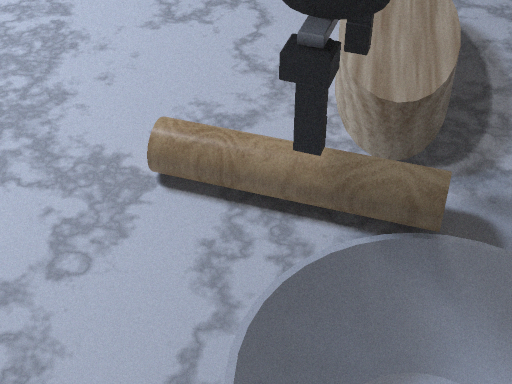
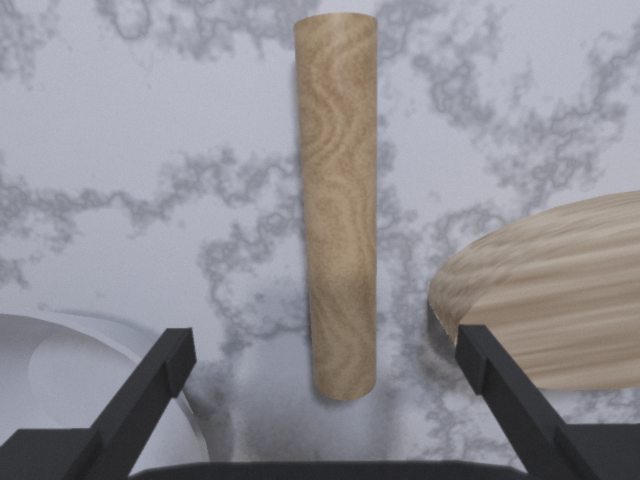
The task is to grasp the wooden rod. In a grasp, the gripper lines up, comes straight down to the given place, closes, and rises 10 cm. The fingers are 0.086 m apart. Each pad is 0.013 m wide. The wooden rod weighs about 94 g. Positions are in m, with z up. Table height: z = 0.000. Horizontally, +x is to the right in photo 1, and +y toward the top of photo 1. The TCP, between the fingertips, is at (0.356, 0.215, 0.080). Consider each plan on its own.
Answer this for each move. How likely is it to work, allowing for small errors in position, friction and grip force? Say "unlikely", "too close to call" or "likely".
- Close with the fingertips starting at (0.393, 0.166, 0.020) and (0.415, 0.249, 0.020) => likely
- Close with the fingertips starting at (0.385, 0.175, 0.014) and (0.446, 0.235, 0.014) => too close to call
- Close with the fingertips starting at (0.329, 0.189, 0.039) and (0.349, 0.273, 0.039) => unlikely
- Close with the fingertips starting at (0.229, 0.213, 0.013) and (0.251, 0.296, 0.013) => unlikely
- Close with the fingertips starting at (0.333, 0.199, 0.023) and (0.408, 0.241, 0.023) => unlikely
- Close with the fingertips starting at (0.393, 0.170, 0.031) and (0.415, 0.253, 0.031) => unlikely
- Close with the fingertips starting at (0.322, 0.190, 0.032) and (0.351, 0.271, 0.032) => unlikely
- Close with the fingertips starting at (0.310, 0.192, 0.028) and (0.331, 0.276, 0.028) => unlikely
